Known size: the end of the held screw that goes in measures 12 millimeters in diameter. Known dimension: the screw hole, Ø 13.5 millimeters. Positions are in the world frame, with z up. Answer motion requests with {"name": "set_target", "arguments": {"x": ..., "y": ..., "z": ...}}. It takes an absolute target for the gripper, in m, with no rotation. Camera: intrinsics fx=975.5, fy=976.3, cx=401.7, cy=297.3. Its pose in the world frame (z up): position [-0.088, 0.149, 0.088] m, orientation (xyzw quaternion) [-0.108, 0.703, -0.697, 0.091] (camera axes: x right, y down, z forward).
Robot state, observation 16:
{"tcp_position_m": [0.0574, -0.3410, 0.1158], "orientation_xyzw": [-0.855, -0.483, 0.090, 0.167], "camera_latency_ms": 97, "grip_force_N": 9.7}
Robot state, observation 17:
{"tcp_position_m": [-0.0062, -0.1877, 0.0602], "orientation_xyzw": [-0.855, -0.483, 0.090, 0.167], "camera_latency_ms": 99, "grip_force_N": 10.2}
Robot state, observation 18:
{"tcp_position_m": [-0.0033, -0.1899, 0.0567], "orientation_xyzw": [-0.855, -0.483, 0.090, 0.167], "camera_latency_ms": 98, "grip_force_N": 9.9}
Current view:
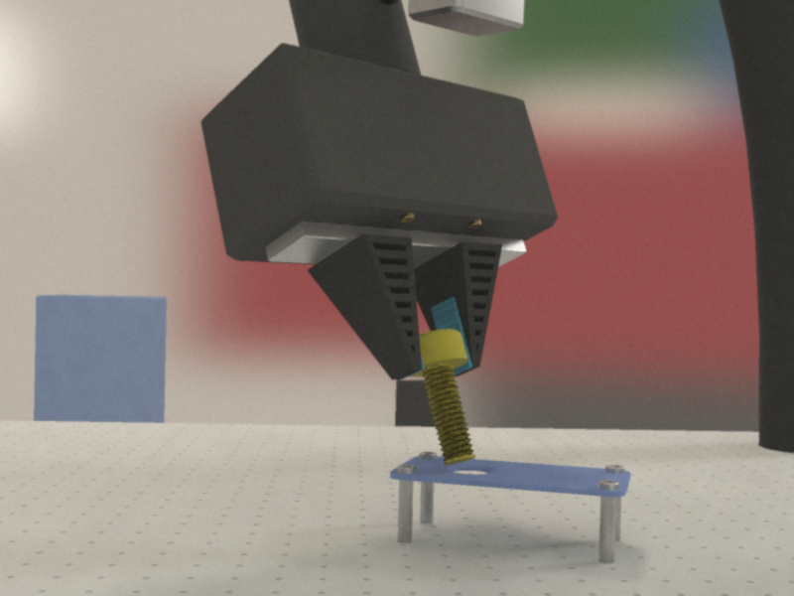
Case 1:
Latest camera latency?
98 ms
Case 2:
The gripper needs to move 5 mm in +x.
{"name": "set_target", "arguments": {"x": 0.0017, "y": -0.1899, "z": 0.0567}}
